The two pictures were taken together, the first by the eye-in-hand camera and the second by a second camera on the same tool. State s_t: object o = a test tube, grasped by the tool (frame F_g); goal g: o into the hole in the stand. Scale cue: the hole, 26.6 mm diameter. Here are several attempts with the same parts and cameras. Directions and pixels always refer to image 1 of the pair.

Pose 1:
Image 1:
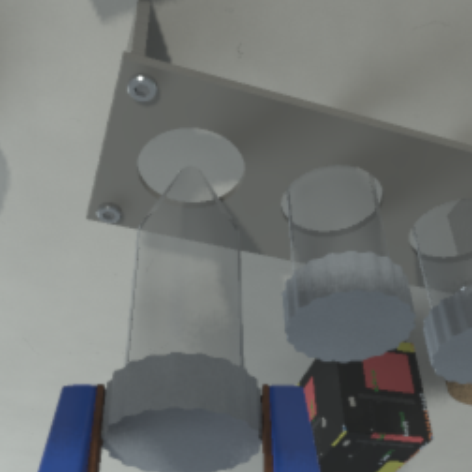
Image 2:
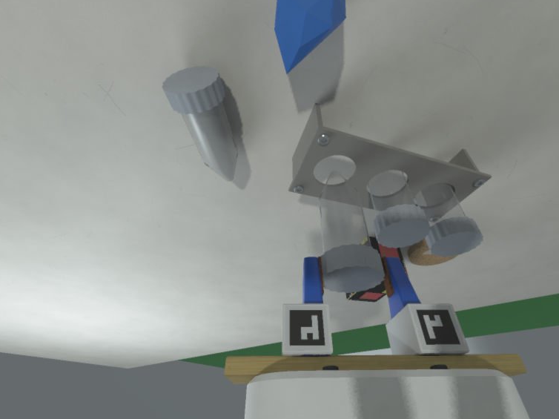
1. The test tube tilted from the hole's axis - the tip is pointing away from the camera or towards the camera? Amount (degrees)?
0.0°

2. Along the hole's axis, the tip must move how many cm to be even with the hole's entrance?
0.15 cm

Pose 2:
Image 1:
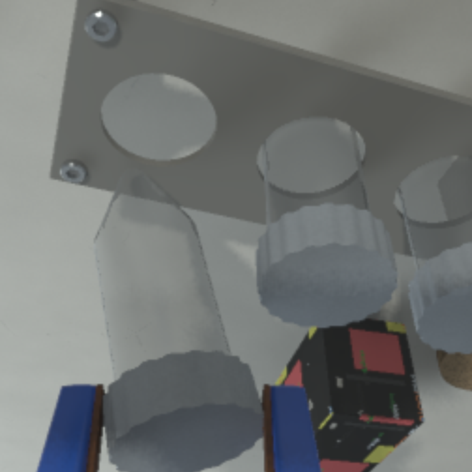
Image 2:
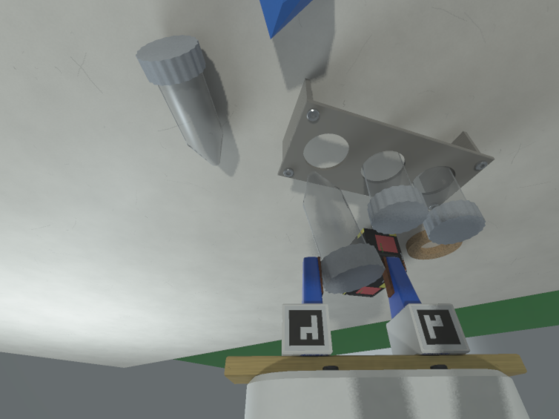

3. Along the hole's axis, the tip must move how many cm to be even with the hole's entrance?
0.34 cm

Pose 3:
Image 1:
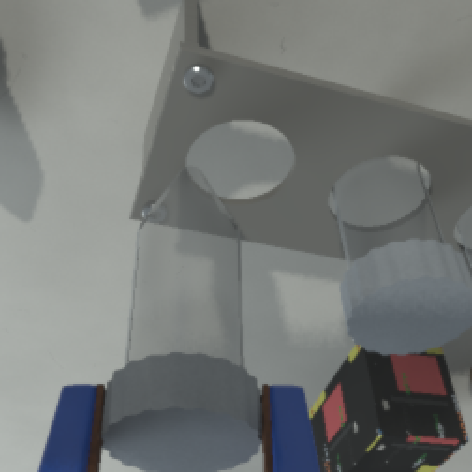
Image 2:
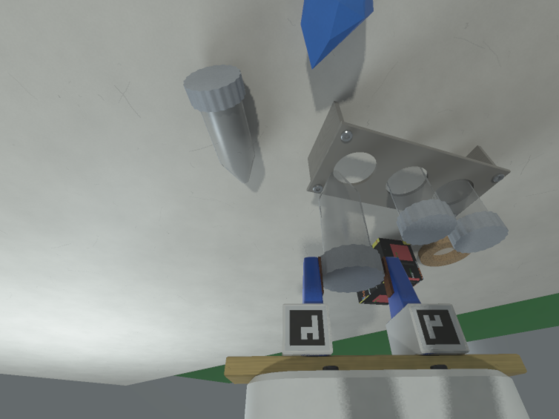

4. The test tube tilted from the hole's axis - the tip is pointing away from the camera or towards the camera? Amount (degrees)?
towards, 1.8°

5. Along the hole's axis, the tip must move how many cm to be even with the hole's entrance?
0.03 cm
